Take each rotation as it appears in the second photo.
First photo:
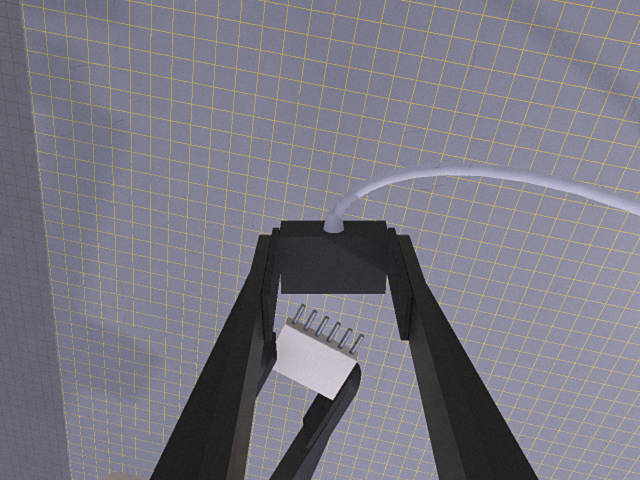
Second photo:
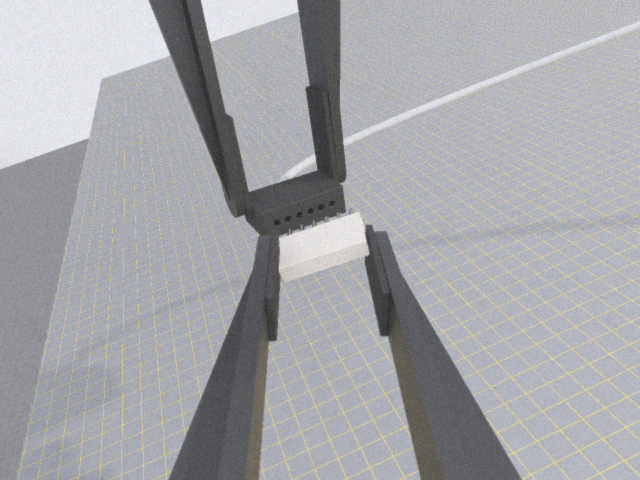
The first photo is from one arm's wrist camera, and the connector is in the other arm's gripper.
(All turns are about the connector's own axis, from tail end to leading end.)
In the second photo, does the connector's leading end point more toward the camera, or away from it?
Away
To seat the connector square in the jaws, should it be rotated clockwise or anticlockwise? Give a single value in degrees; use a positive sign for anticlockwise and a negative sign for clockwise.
-18
